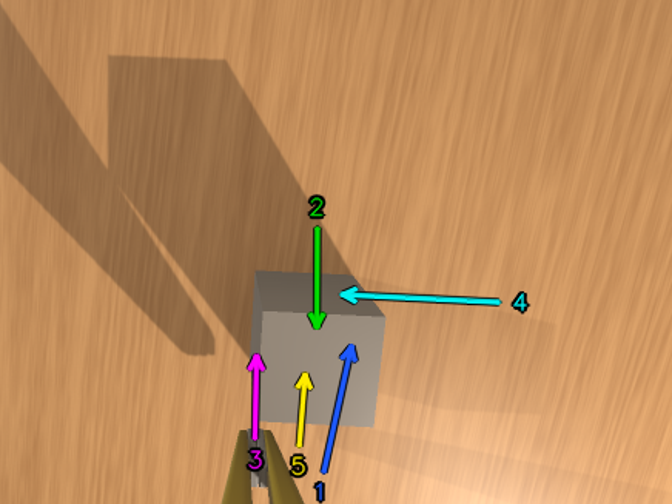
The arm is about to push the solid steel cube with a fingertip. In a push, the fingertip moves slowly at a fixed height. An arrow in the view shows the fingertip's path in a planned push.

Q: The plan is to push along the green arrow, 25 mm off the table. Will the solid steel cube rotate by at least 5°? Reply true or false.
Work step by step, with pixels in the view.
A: The push goes from [317, 228] to [316, 326].
In the view, it goes mostly down.
The center of mass is at [308, 341]. Projected to the push's height, it's at [315, 359].
The push's line passes through the center of mass.
Pushing down, through the center of mass, slides it with almost no turn.
Answer: false
